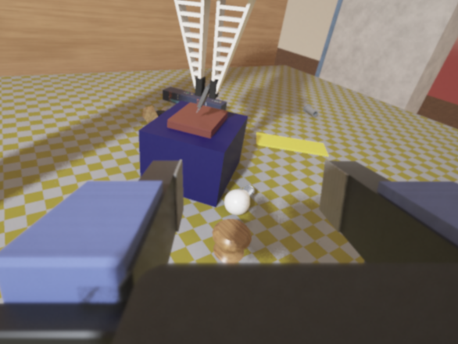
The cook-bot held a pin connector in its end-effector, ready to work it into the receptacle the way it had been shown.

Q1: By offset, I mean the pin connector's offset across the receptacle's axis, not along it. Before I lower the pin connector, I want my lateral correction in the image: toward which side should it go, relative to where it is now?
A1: The right.

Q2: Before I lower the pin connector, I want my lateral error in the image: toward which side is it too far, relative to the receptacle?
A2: The left.

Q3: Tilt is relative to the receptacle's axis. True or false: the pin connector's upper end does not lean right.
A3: false

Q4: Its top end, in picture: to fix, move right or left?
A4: left

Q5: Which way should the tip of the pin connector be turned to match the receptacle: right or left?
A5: Right

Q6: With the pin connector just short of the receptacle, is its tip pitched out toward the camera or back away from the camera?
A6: Back away from the camera

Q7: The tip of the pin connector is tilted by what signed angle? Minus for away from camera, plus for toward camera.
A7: -15°

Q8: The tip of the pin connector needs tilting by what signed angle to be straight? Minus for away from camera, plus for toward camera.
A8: +15°
